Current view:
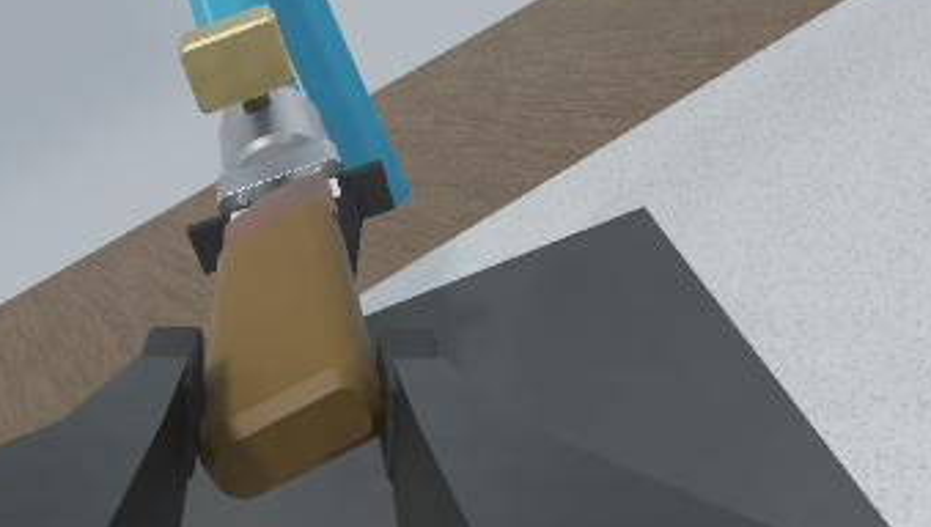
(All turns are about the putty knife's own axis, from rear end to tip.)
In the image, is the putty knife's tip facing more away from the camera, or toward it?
Away
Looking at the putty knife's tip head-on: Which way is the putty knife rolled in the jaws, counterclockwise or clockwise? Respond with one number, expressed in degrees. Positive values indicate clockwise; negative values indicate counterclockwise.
+30
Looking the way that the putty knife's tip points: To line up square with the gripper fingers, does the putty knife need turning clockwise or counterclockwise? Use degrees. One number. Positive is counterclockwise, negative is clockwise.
-30
